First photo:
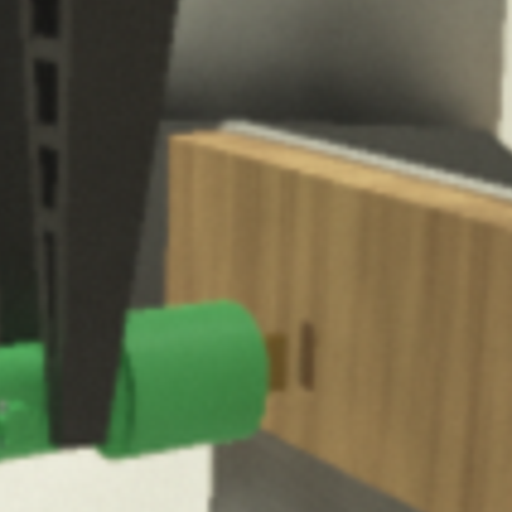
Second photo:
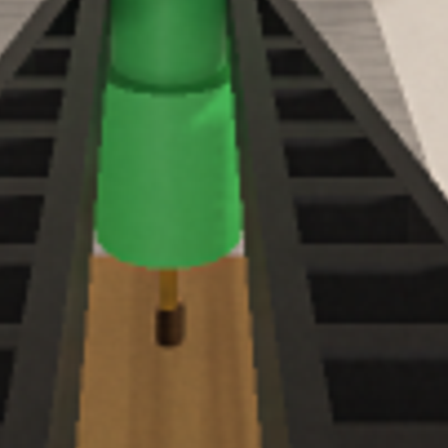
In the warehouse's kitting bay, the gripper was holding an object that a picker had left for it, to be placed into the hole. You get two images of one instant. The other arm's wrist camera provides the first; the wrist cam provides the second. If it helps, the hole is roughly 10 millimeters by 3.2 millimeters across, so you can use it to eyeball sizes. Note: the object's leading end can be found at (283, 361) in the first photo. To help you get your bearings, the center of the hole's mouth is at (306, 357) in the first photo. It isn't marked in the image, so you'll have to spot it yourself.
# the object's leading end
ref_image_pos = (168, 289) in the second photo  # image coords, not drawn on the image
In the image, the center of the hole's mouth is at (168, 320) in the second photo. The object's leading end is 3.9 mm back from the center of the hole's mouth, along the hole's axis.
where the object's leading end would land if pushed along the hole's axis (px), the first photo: (306, 357)
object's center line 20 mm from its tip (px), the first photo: (161, 380)
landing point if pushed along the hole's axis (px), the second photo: (168, 320)
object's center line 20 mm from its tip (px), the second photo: (168, 129)
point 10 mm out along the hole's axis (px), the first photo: (247, 367)
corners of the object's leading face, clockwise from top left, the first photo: (281, 331), (288, 335), (286, 391), (278, 387)
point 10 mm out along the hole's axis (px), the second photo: (168, 241)
